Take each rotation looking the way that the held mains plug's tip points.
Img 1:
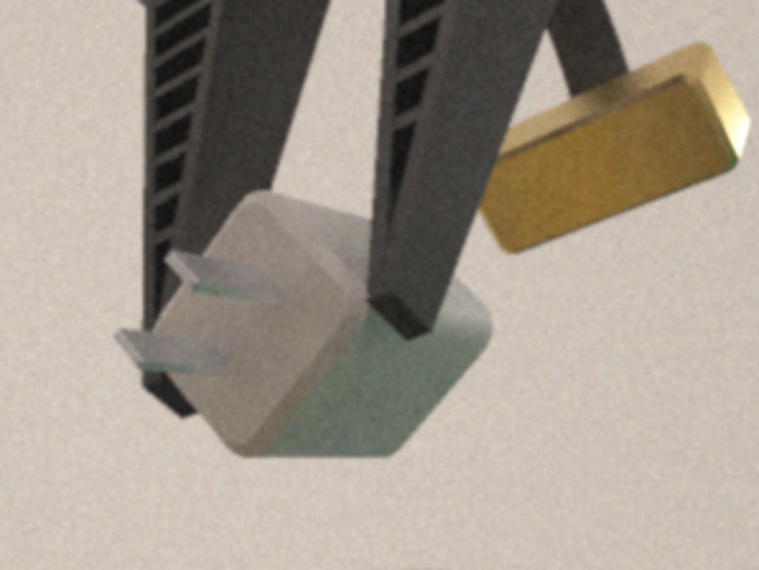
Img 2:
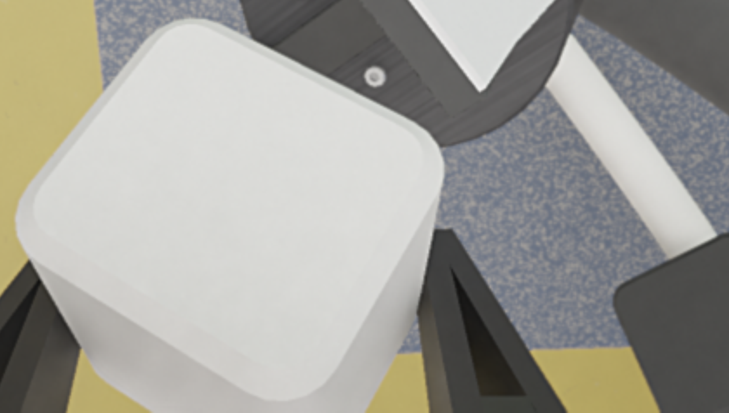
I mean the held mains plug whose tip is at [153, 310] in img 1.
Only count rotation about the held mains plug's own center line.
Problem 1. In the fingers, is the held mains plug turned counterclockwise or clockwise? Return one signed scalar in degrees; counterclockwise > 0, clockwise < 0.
-31

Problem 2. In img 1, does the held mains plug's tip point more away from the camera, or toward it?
Toward

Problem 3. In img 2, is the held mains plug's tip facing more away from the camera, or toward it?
Away
